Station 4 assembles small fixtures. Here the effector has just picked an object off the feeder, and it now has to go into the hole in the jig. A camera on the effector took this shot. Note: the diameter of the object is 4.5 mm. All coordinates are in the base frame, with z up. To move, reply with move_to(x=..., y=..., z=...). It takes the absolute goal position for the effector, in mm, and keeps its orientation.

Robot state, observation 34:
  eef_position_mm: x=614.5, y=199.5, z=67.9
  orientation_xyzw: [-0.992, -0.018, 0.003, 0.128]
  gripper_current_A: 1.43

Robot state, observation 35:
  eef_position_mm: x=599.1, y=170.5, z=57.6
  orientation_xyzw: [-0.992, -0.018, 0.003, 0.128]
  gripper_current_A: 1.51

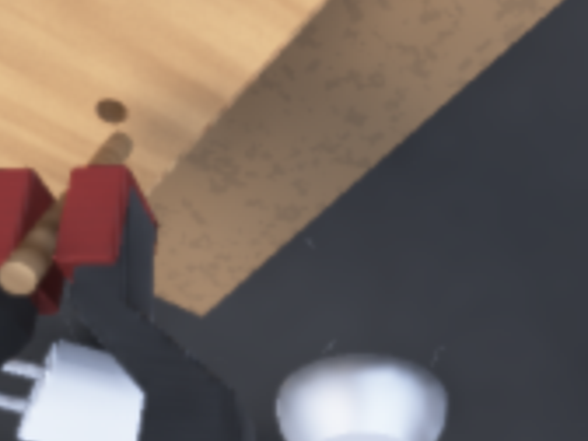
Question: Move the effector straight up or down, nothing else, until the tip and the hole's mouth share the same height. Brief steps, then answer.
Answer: Now at x=599.1, y=170.5, z=57.6
Move by x=0.0, y=0.0, z=-5.6
x: 599.1 + 0.0 = 599.1
y: 170.5 + 0.0 = 170.5
z: 57.6 - 5.6 = 52.0
Final answer: move_to(x=599.1, y=170.5, z=52.0)
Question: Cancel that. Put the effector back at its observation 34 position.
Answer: move_to(x=614.5, y=199.5, z=67.9)
